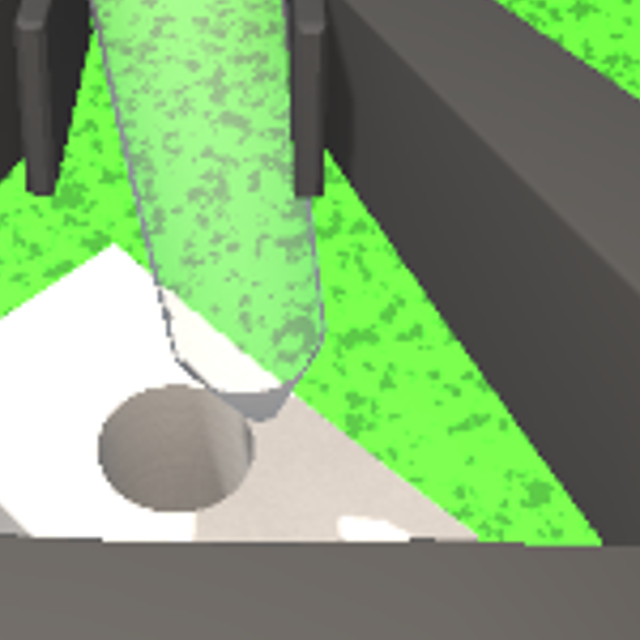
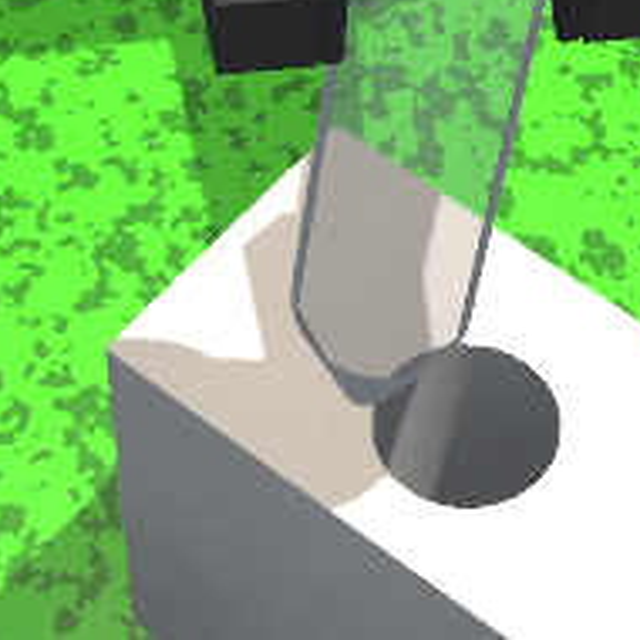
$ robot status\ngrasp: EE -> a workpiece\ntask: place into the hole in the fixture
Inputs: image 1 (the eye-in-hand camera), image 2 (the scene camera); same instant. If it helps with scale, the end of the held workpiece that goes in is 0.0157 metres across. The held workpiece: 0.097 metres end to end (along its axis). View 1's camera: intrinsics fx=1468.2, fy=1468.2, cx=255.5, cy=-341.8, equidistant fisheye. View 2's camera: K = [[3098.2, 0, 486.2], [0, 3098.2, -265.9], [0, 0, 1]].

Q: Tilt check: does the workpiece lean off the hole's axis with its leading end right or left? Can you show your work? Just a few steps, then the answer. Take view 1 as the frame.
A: Leading end at (261, 407)
50 mm back along its center line: (201, 74)
If it were straight, that would be at (262, 87)
The difference has a component of 60.6 px left
At about 12.02 px/mm, that's 60.6 / 12.02 = 5.0 mm
Its tail end leans asin(5.0 / 50) = 6° that way, so its leading end points right
=> right
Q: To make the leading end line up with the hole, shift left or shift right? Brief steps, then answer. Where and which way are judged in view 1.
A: Leading end at (261, 407), hole at (175, 447)
Gap along the axis ≈ 8.3 mm
Pushed straight in, it lands at (260, 445)
Its miss has a component of 85.7 px right
Scale that way ≈ 9.09 px/mm
Offset = 85.7 / 9.09 = 9.4 mm
=> left
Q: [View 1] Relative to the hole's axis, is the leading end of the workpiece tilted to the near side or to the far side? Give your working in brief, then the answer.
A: If it were straight, the workpiece would be seen about 32° from end-on
It's seen about 35° from end-on
Its tail end leans 35 - 32 = 3° to the far side, so its leading end points to the near side
=> near side
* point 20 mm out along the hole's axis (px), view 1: (167, 349)
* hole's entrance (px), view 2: (466, 424)
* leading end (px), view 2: (364, 387)
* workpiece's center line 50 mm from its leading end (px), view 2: (432, 42)
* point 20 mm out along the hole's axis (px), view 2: (471, 297)
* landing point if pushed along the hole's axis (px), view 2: (364, 438)
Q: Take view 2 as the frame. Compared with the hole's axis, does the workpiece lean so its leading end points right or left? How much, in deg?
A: left, 6 degrees
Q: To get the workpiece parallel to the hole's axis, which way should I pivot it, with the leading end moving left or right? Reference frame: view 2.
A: right
